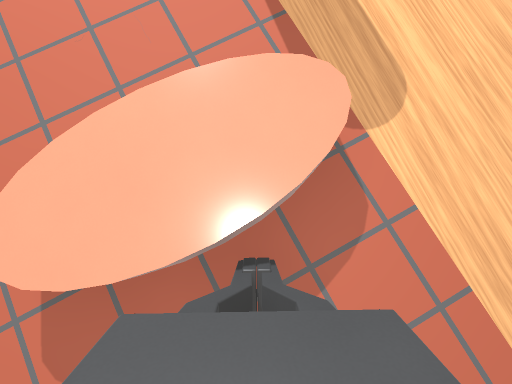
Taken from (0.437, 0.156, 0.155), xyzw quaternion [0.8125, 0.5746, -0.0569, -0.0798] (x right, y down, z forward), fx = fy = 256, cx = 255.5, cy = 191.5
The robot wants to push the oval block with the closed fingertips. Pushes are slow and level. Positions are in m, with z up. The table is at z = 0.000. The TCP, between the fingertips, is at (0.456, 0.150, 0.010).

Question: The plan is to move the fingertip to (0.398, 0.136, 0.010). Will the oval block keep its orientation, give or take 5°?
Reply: Yes.

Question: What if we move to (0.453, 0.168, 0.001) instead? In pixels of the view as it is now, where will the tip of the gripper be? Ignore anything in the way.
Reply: (284, 263)

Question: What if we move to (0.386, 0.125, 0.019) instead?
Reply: (171, 174)
